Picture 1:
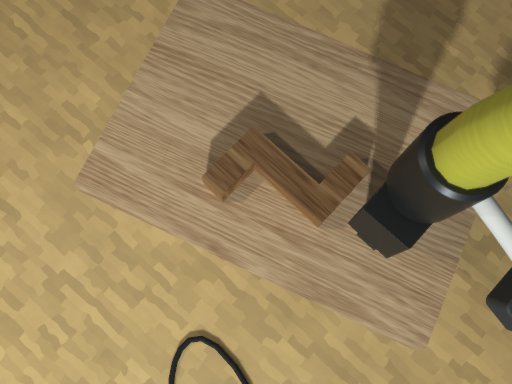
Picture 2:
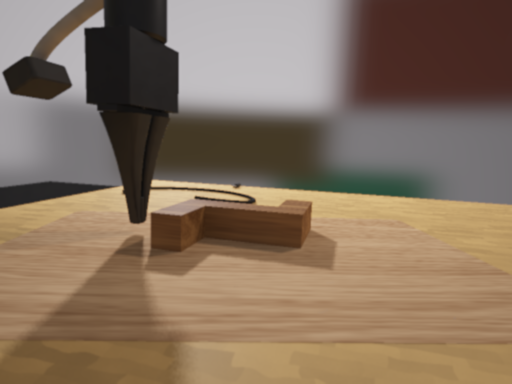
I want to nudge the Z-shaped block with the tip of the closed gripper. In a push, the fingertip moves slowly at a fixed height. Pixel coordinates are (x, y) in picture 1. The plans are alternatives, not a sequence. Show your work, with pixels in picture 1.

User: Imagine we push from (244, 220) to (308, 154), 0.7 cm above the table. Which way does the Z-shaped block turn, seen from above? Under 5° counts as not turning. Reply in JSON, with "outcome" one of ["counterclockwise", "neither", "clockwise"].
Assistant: Center of mass: (285, 177)
The line of the push goes through the center of mass.
That leaves almost no lever to turn it.
Answer: {"outcome": "neither"}

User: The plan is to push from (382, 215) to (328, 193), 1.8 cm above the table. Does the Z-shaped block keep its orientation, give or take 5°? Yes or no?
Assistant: Center of mass: (285, 177)
The line of the push goes through the center of mass.
That leaves almost no lever to turn it.
Answer: Yes

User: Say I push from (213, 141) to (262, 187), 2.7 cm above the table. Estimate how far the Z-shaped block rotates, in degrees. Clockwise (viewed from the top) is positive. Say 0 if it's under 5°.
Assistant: Center of mass: (285, 177)
Looking along the push, its line passes 2.7 cm right of the center of mass.
Pushing on the right turns it counterclockwise.
Answer: -15

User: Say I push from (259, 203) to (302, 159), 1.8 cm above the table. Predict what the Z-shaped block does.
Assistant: Center of mass: (285, 177)
The line of the push goes through the center of mass.
That leaves almost no lever to turn it.
Answer: It slides along with almost no turn.

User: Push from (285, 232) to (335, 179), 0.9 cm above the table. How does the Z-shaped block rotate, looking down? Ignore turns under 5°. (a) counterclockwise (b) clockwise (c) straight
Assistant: Center of mass: (285, 177)
Looking along the push, its line passes 3.9 cm right of the center of mass.
Pushing on the right turns it counterclockwise.
Answer: a
